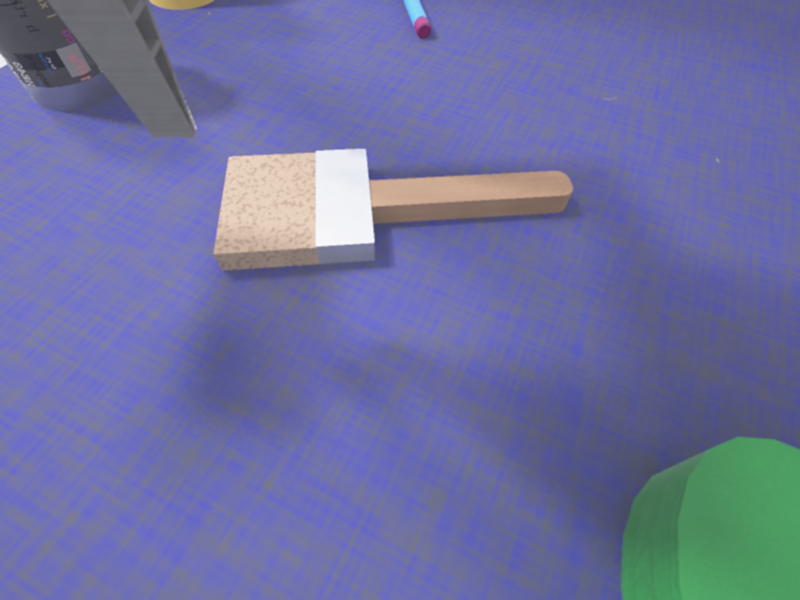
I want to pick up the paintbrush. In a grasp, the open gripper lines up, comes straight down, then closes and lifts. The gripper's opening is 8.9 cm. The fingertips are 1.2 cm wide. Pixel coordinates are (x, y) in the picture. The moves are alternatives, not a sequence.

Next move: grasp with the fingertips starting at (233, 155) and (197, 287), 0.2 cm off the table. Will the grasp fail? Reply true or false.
true

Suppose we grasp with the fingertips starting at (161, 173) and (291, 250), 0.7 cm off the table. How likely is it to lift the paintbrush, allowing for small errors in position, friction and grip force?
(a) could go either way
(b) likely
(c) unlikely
c

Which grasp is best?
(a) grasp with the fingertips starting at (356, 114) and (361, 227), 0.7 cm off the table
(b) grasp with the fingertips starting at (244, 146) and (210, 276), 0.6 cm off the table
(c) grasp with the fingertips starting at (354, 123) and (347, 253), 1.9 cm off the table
(b)

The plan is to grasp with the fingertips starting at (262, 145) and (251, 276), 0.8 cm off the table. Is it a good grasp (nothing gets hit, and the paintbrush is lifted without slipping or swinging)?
Yes

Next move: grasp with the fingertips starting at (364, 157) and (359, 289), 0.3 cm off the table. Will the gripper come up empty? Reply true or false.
false

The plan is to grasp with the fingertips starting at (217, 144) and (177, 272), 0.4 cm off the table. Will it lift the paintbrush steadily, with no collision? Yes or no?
No
